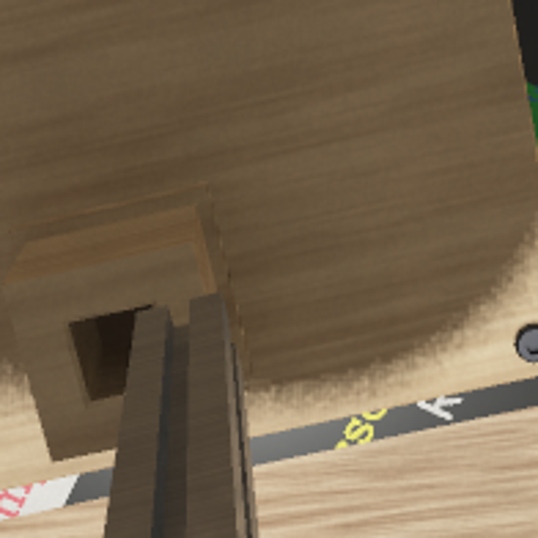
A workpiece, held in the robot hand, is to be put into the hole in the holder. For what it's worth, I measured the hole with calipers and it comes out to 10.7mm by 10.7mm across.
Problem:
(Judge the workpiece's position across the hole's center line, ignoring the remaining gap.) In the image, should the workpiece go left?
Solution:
Yes

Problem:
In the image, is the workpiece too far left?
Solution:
No

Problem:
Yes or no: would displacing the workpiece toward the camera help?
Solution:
No
